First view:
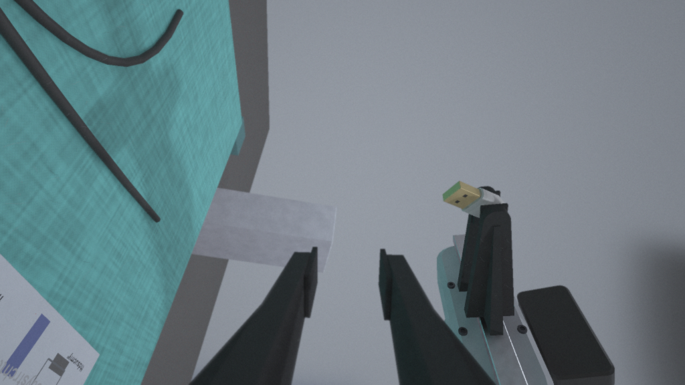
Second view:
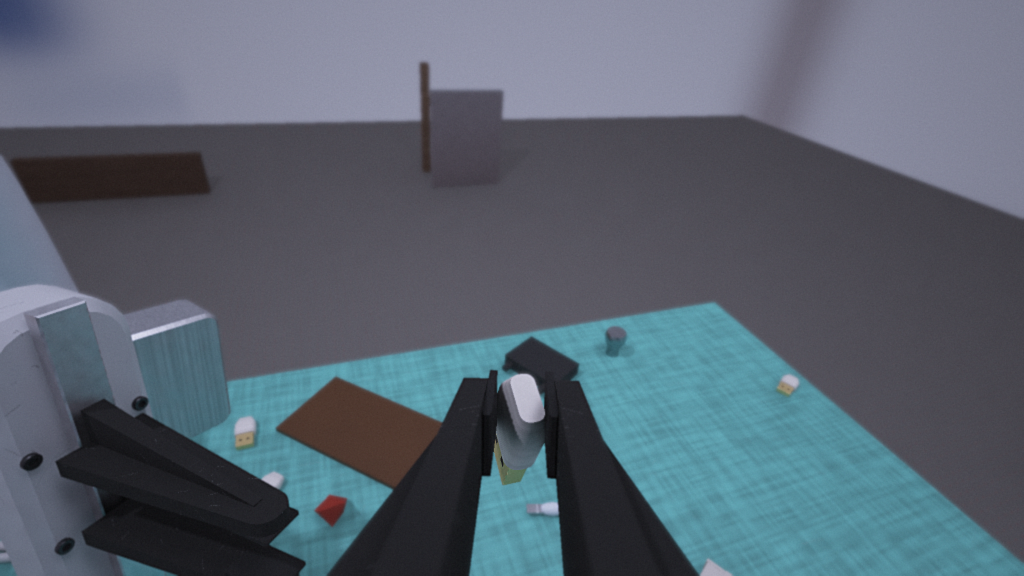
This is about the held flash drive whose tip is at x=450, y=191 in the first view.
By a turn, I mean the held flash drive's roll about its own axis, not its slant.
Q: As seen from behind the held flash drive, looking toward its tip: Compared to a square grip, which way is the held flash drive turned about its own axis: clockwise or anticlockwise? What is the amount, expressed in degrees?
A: Anticlockwise, 17°
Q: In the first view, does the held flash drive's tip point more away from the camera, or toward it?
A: Toward
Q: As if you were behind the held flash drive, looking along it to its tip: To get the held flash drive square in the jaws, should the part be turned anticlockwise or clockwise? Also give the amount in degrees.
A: Clockwise, 17°
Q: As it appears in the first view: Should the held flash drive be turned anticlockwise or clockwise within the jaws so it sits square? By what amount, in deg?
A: Anticlockwise, 17°
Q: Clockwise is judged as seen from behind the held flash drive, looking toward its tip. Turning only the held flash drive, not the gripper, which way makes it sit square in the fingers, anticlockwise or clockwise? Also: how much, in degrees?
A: Clockwise, 17°
